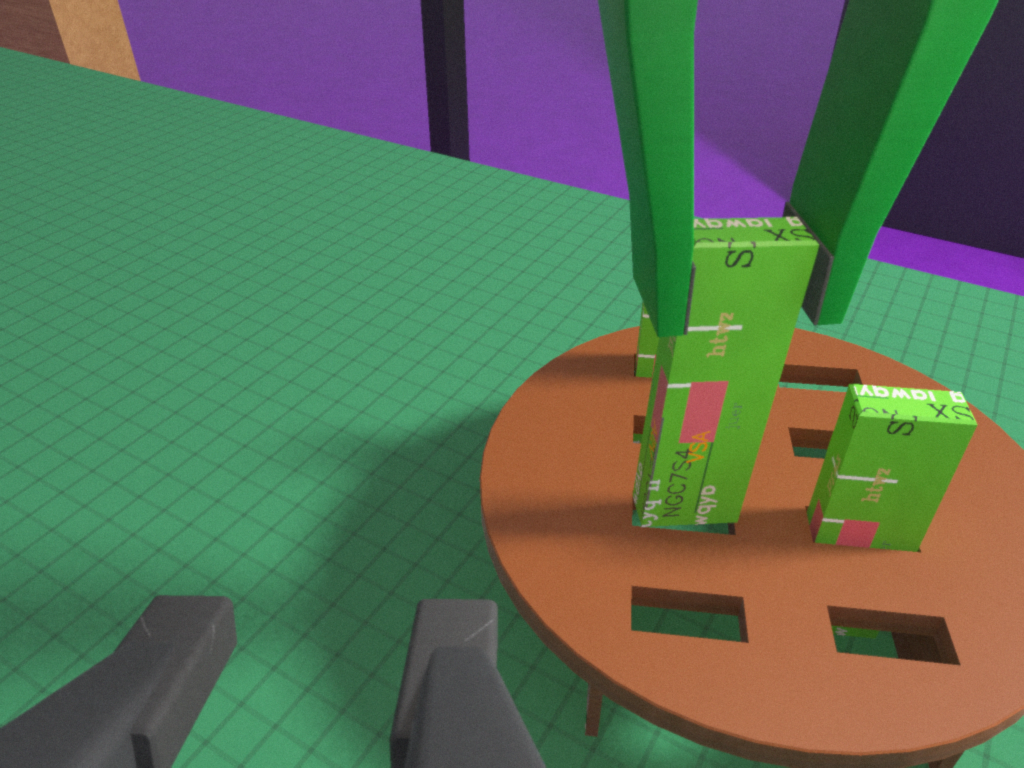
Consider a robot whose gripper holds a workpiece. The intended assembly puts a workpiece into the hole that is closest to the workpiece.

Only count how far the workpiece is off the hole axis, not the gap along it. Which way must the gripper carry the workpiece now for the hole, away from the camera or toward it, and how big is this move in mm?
Away from the camera, 1 mm.
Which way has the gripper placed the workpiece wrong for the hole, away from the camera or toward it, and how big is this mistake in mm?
Toward the camera, 1 mm.
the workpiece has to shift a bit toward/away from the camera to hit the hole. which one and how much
away, 1 mm
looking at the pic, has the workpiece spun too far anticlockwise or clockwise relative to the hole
anticlockwise
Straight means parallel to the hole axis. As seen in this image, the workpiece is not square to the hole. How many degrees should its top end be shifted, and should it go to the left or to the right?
1.5 degrees, to the left
